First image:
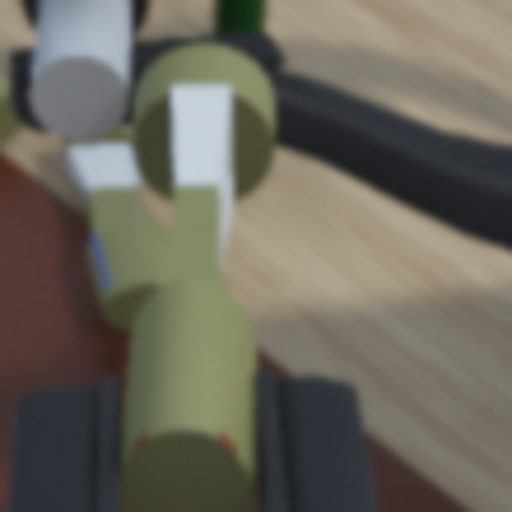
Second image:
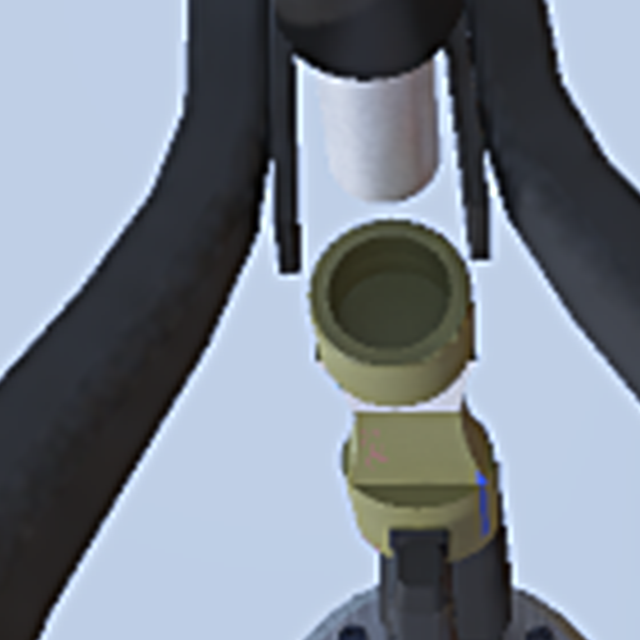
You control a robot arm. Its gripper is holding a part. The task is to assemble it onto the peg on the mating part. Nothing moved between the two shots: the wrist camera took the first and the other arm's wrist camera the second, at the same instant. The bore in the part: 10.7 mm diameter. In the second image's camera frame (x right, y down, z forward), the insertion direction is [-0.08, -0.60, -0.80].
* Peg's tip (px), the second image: (384, 155)
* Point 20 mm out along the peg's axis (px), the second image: (396, 263)
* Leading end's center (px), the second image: (389, 291)

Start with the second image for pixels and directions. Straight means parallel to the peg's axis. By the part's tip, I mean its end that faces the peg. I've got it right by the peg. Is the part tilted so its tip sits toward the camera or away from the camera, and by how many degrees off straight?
Tip toward the camera, 3°

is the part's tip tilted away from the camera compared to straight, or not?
no
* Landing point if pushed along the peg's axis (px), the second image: (388, 285)
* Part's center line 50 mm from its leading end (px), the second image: (422, 487)
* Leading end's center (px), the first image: (204, 104)
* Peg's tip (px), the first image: (79, 98)
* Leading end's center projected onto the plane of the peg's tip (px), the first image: (204, 98)

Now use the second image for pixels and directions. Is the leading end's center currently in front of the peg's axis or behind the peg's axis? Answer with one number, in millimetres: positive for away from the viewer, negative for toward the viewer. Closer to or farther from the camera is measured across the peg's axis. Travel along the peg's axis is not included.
-13

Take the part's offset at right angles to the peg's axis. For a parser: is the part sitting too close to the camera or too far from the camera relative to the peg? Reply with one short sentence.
It is too close to the camera.
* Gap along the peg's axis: 1 mm
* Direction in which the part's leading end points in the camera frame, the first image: [0.03, -0.63, 0.78]

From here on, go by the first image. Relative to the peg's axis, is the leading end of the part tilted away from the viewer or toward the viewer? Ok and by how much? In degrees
Toward, 1 degree

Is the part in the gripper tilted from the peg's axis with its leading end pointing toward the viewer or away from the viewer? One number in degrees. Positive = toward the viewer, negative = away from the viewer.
+1
